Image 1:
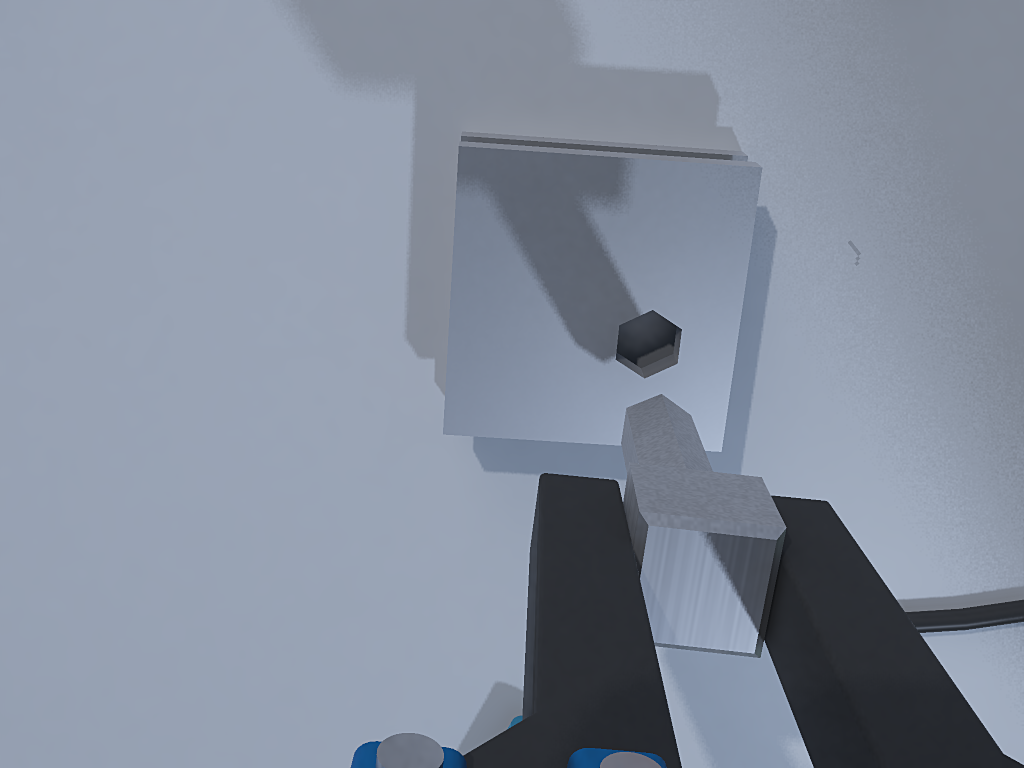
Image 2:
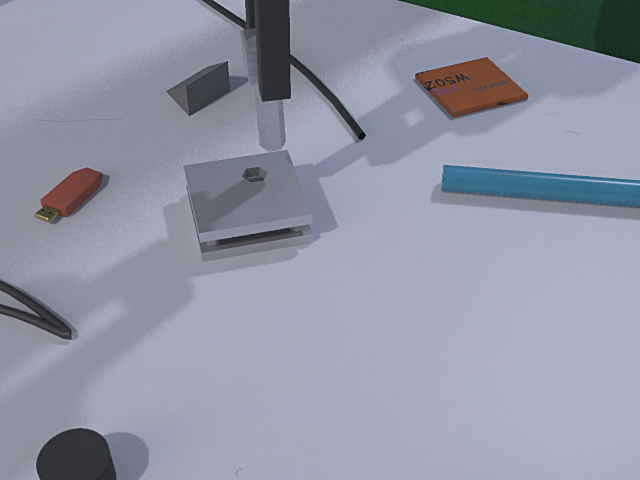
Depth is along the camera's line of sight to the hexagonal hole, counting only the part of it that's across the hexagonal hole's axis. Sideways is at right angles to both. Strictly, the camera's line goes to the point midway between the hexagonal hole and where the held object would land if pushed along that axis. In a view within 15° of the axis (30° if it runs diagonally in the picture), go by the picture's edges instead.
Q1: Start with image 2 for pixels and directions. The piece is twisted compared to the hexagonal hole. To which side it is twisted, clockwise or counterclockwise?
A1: Clockwise
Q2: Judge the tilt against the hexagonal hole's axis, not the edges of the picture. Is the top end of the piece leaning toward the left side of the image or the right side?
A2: Left side
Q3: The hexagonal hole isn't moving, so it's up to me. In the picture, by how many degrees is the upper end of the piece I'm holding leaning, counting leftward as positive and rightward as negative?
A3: 2°
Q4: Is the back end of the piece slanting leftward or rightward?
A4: It slants leftward.
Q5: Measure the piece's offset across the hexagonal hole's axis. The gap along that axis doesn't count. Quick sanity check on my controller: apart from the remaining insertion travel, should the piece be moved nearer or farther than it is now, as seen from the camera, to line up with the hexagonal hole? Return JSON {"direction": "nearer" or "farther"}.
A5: {"direction": "nearer"}
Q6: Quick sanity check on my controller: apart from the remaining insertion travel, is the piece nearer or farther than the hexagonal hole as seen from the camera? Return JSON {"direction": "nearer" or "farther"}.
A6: {"direction": "farther"}
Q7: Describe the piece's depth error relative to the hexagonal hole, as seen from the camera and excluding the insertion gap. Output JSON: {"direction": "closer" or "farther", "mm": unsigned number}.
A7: {"direction": "farther", "mm": 2}
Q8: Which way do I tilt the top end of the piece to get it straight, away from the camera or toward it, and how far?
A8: Away from the camera, 2 degrees
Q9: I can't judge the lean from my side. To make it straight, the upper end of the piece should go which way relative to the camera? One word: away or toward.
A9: away
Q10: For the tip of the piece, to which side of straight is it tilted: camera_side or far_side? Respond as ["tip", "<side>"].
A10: ["tip", "far_side"]
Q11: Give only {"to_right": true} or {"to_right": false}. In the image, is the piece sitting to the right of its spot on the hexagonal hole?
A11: {"to_right": true}
